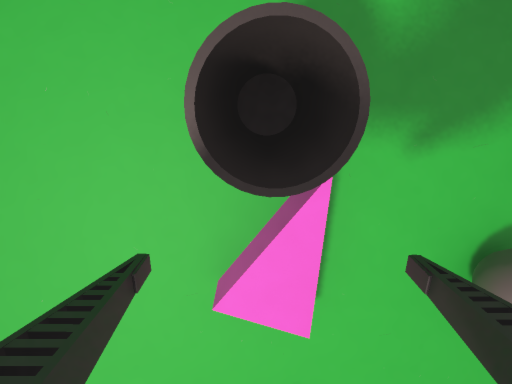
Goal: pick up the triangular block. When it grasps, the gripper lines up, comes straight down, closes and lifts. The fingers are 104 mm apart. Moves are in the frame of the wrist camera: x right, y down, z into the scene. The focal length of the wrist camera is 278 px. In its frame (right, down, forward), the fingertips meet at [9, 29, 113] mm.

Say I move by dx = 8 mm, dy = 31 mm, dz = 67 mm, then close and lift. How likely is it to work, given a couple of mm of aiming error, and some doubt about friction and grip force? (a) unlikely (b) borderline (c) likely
a

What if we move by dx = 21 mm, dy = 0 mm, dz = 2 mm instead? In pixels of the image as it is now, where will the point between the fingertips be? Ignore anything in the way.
[329, 261]

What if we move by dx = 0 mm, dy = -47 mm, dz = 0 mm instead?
[278, 147]

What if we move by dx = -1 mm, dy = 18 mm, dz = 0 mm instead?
[276, 305]
